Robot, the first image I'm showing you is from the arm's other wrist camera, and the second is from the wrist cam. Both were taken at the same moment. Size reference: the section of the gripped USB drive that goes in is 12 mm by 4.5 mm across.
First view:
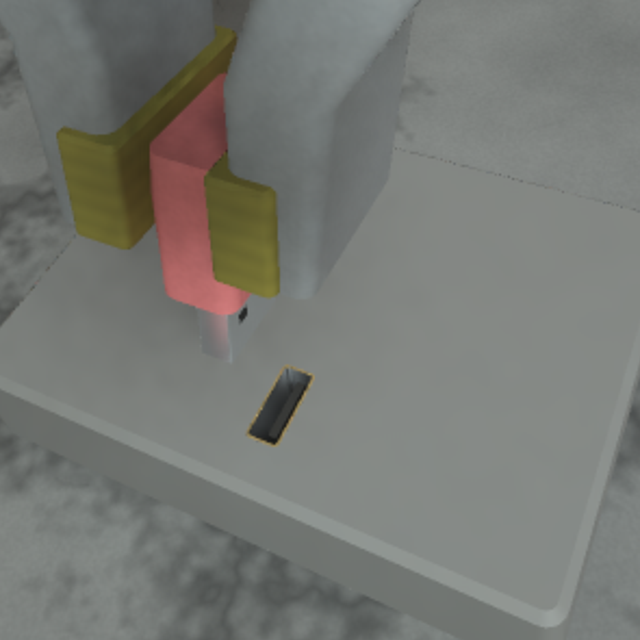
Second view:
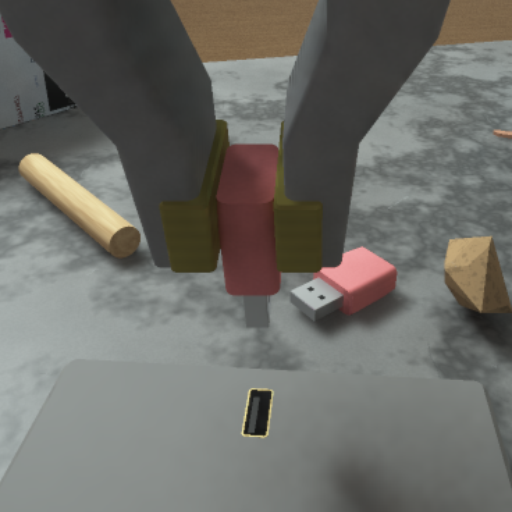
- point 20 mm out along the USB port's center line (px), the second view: (258, 340)
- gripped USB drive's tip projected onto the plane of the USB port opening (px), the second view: (259, 398)
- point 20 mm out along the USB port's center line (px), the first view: (260, 328)
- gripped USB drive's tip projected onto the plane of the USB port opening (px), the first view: (269, 426)
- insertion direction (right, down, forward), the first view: [0.11, 0.72, 0.68]
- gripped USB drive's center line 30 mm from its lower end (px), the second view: (250, 186)
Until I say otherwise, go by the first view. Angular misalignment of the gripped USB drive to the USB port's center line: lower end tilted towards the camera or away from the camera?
towards
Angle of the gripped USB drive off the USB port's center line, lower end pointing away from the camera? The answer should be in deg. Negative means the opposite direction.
-6
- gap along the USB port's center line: 26 mm
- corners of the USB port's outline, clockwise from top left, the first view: (285, 366), (313, 376), (275, 445), (247, 434)
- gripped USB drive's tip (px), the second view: (259, 305)
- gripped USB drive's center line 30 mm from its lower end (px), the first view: (224, 140)
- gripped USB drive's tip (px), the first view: (239, 326)
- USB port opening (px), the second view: (258, 411)
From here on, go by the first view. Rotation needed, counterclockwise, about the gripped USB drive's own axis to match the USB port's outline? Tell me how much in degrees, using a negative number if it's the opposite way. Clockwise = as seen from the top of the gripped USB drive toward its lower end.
-2
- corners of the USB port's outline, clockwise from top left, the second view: (250, 389), (272, 390), (266, 436), (243, 434)
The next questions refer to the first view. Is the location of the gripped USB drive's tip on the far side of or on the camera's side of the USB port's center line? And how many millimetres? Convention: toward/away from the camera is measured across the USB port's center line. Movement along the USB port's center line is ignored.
camera's side, 3 mm
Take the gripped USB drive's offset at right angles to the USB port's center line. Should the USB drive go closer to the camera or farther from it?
Farther
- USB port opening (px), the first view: (281, 404)
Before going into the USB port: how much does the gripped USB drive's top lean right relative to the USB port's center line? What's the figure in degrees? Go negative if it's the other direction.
8
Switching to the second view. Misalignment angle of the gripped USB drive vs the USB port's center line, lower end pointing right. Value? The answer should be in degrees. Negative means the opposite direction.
3
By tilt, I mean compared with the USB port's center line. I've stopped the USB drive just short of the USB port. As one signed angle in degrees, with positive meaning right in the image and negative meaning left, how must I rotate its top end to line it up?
3°
